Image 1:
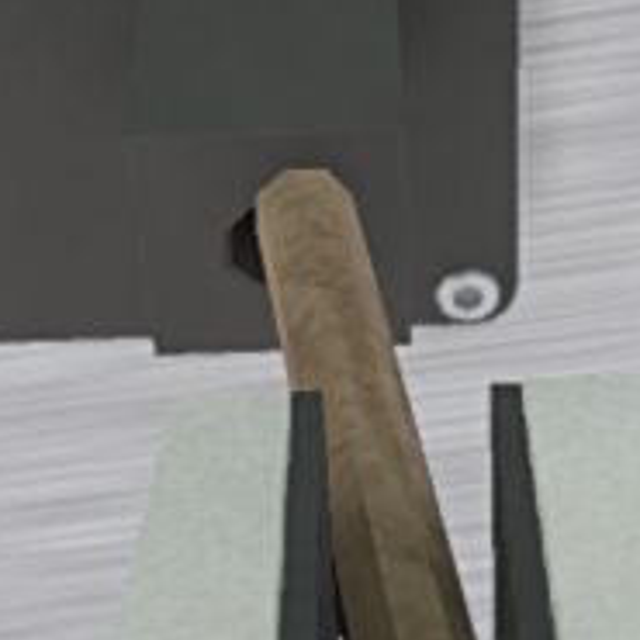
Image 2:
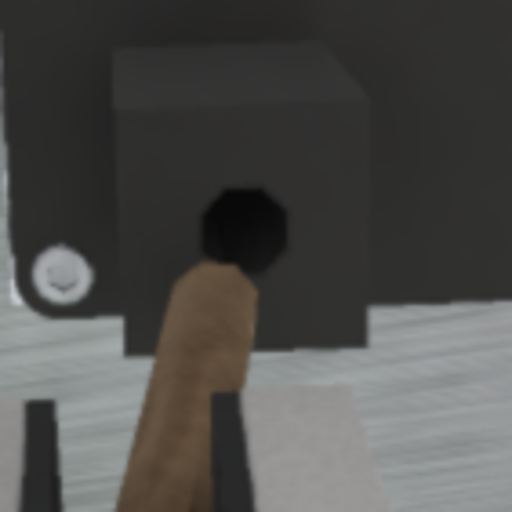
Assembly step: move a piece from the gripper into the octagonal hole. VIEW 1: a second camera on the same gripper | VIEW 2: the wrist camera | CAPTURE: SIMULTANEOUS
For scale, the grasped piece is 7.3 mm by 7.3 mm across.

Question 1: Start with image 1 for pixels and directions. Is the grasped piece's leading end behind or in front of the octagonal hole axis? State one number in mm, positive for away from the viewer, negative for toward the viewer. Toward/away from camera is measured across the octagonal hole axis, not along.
-5.7

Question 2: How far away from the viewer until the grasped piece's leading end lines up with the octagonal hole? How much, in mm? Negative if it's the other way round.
5.7

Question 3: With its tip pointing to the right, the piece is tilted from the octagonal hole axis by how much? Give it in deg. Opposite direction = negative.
-6.7

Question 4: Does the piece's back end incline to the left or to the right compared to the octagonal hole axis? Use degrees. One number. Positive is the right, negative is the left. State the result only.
6.7

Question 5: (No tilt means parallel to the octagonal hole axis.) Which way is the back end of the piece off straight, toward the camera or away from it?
Toward the camera, by 7.3°.

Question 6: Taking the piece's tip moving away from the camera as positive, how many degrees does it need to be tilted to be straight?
-7.3°

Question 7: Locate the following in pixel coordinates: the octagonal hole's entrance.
(273, 248)

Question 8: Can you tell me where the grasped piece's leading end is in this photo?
(303, 210)

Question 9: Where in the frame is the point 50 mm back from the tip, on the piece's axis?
(397, 595)

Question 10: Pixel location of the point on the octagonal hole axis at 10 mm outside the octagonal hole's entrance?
(271, 323)

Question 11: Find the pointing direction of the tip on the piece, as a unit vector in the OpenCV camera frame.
[-0.16, -0.60, 0.78]

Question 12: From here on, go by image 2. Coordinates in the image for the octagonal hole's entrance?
(244, 232)

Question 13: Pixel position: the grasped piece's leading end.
(214, 303)

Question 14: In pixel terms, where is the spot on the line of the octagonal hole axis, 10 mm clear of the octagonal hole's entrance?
(252, 258)

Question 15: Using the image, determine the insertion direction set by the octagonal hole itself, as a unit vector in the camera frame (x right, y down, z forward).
[-0.02, -0.37, 0.93]

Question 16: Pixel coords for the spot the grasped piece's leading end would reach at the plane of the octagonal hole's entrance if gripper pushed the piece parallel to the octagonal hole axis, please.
(213, 295)

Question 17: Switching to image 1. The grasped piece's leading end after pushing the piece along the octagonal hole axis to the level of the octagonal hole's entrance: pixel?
(304, 190)

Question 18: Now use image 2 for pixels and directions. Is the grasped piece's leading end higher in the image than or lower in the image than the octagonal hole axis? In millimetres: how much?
Lower, 5.5 mm
